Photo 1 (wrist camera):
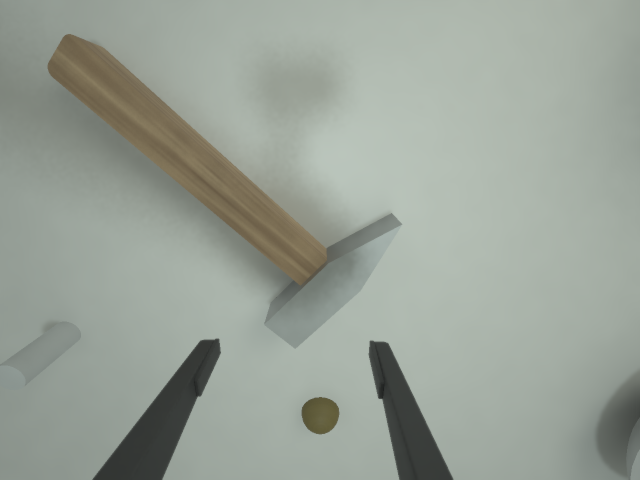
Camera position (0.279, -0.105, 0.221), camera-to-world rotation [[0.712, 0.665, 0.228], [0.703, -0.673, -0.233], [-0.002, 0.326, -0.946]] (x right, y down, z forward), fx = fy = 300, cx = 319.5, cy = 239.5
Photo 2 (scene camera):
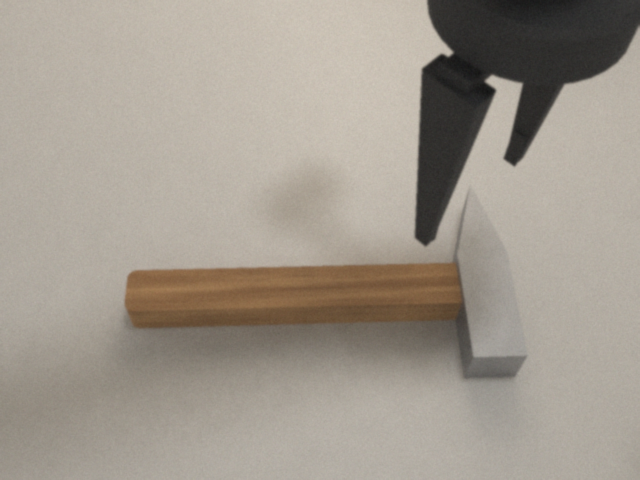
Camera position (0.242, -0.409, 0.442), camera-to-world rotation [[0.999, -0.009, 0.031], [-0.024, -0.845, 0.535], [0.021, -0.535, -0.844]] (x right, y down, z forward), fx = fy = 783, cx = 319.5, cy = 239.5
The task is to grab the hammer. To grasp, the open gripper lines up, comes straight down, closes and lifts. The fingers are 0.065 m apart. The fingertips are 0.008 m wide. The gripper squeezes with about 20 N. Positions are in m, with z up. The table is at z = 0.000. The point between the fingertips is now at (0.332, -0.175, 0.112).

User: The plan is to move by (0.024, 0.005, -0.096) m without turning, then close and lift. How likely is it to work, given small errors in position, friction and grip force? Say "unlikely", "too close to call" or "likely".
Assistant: too close to call

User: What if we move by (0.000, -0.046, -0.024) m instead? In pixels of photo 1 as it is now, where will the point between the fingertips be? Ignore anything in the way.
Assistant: (240, 367)

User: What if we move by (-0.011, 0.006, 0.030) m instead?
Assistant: (275, 374)

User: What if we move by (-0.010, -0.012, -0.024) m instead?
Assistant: (267, 318)
